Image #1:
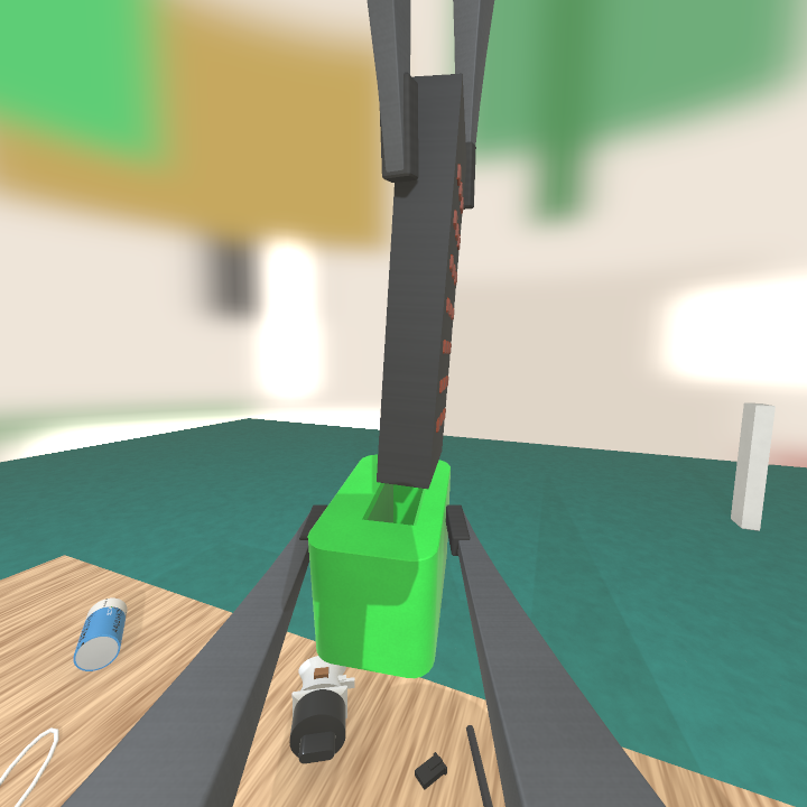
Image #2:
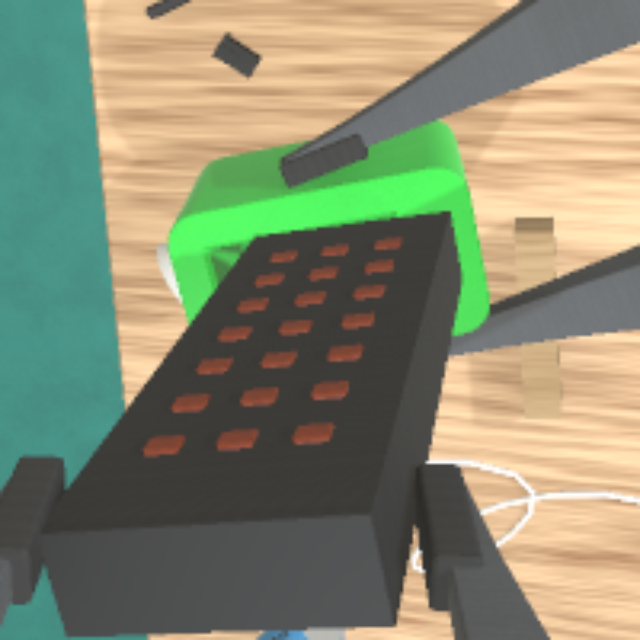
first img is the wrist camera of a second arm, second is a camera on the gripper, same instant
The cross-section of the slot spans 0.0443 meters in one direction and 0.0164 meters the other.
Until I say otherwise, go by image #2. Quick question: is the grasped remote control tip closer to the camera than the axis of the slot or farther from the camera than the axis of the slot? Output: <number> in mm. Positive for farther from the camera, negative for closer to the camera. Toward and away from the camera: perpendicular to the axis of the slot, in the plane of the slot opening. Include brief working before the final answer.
Image #2: tip at (357,256), slot at (306,266)
Image #1: tip at (414,464), slot at (401,489)
Let g be the gap along the axis, d the offset away from image #2's camera, and s the offset to the right in image #2
s ≈ 11.2 mm
In image #2 it looks -3.7 mm out along the axis: 0.39 g + 0.92 d - 0.05 s = -3.7
In image #1 it looks 8.3 mm out along the axis: 0.88 g + 0.23 d - 0.42 s = 8.3
Solving: g = 17.6 mm, d = -10.9 mm
Answer: -10.9
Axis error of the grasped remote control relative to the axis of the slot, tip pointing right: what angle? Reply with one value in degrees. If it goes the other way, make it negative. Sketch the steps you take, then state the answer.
Tip at (357,256)
50 mm back along its center line: (309,362)
If it were straight, that would be at (352,366)
The difference has a component of 43.6 px left
At about 5.8 px/mm, that's 43.6 / 5.8 = 7.5 mm
Its tail end leans asin(7.5 / 50) = 9° that way, so its tip points right
Answer: 9
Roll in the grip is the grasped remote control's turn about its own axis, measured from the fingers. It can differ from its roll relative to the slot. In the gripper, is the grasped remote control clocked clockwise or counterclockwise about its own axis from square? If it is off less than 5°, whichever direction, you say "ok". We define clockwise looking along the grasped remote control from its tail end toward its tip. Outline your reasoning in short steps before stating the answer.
Across its tip, its midline runs from (262,268) to (456,244)
Square in the fingers, that would run from (260,246) to (458,267)
So it's rolled about 14° counterclockwise
Answer: Counterclockwise
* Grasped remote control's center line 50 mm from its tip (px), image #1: (425,318)
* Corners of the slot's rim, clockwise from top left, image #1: (393,464), (428,467), (413,523), (366,517)
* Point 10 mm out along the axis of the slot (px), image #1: (401,466)
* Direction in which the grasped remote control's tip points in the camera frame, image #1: [-0.07, 0.99, 0.14]
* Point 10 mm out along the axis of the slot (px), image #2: (304,283)
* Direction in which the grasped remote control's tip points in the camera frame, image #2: [0.20, -0.28, 0.94]
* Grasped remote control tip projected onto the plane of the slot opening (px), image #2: (358,228)
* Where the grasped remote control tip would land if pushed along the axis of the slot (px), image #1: (413,509)
